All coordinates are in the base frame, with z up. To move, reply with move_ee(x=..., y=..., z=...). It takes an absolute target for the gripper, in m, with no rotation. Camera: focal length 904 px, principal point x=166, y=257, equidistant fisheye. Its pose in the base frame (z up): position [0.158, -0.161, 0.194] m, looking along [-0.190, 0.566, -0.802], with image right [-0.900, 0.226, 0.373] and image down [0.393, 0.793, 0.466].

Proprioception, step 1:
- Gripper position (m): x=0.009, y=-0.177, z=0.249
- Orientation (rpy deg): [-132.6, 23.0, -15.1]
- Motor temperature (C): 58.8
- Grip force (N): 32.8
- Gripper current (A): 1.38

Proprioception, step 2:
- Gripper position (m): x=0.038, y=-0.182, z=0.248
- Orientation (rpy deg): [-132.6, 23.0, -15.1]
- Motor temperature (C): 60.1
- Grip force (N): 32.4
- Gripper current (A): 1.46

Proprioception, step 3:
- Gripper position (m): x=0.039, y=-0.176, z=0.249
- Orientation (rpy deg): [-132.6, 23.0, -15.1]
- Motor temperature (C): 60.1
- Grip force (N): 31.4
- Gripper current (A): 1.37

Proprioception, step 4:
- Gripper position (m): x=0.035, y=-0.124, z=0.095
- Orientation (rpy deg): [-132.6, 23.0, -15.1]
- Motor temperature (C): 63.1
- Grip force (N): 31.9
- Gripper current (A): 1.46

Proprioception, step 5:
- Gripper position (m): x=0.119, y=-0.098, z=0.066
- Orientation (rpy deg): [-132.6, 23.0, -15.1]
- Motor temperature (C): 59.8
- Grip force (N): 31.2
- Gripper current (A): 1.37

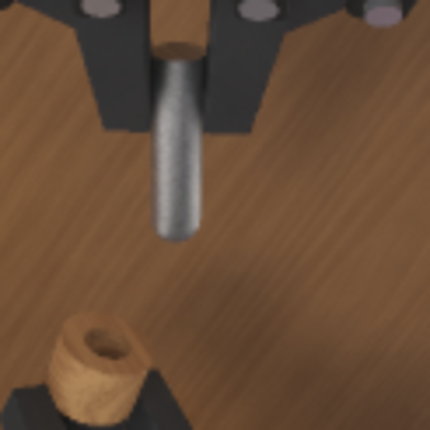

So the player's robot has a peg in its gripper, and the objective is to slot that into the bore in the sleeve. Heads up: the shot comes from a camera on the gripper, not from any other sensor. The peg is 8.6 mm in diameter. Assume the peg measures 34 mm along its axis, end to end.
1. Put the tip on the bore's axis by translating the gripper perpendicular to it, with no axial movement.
move_ee(x=0.123, y=-0.100, z=0.065)
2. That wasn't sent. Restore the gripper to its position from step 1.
move_ee(x=0.009, y=-0.177, z=0.249)
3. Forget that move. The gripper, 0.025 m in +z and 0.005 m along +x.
move_ee(x=0.124, y=-0.098, z=0.091)
